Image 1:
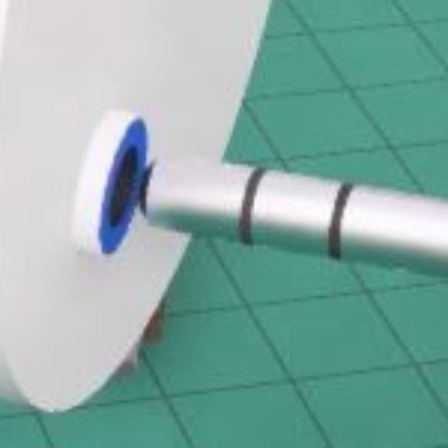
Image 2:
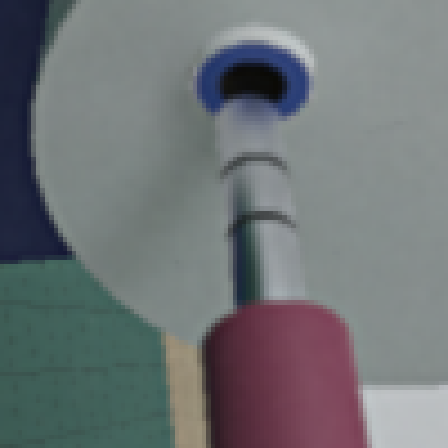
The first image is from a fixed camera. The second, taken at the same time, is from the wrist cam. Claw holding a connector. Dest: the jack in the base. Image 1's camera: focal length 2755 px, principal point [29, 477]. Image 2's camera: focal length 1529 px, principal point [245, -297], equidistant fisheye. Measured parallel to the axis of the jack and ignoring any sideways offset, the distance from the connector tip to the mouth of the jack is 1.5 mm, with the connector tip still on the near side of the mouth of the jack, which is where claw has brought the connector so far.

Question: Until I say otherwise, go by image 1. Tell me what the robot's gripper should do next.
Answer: Swing the connector's tail end 4.2° toward the bottom of the picture and 3.0° to the far side, pivoting on its tip. Shift the connector 2.5 mm to the near side. Then push it straight in.
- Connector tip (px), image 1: [148, 188]
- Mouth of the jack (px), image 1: [123, 187]
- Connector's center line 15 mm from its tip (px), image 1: [321, 218]
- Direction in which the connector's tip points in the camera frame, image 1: [-0.93, -0.19, 0.31]
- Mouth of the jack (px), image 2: [252, 85]
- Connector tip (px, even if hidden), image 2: [246, 113]
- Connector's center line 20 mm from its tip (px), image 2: [265, 262]
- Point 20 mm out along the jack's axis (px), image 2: [252, 235]
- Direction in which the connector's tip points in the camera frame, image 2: [-0.08, -0.47, 0.88]
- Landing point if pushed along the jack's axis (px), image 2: [246, 103]
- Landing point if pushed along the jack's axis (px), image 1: [131, 184]
